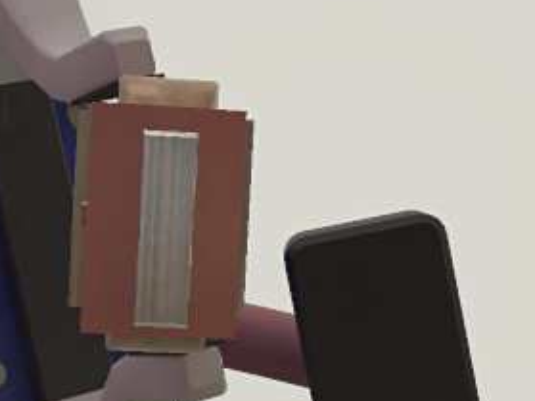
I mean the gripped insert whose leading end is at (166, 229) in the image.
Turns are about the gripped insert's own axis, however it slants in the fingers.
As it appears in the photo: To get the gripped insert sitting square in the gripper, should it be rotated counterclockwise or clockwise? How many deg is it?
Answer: counterclockwise, 15.6°
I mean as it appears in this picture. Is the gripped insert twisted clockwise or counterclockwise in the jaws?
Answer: clockwise
